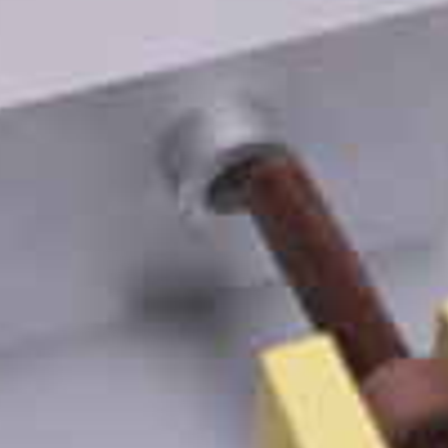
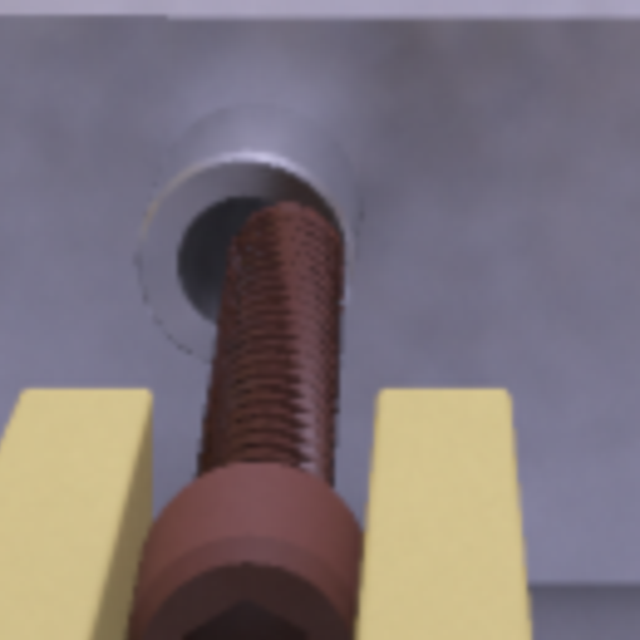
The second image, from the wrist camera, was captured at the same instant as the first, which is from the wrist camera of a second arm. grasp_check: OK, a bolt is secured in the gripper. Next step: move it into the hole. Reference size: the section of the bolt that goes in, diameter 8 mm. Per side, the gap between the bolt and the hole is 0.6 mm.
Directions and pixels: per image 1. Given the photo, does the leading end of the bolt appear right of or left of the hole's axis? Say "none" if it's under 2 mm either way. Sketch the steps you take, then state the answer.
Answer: Leading end at (273, 183), hole at (242, 186)
Gap along the axis ≈ 1.6 mm
Pushed straight in, it lands at (267, 173)
Its miss has a component of 28.5 px right
Scale that way ≈ 9.0 px/mm
Offset = 28.5 / 9.0 = 3.2 mm
=> right
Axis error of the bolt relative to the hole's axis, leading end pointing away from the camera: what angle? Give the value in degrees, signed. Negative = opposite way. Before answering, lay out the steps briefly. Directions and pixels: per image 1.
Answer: If it were straight, the bolt would be seen about 53° from end-on
It's seen about 54° from end-on
Its rear end leans 54 - 53 = 1° farther from the camera, so its leading end points closer to the camera
=> -1
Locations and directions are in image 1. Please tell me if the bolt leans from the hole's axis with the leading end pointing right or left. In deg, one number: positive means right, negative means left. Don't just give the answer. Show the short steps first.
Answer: Leading end at (273, 183)
30 mm back along its center line: (395, 398)
If it were straight, that would be at (385, 399)
The difference has a component of 9.3 px right
At about 9.93 px/mm, that's 9.3 / 9.93 = 0.9 mm
Its rear end leans asin(0.9 / 30) = 2° that way, so its leading end points left
=> -2
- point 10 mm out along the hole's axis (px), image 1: (276, 253)
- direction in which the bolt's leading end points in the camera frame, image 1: [-0.37, -0.55, 0.75]
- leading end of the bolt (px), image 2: (286, 260)
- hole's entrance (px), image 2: (244, 263)
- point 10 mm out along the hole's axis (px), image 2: (226, 351)
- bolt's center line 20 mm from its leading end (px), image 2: (267, 454)
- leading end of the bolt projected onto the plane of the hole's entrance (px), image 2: (288, 247)
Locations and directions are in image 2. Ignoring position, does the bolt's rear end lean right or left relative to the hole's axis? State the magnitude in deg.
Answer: 2° right
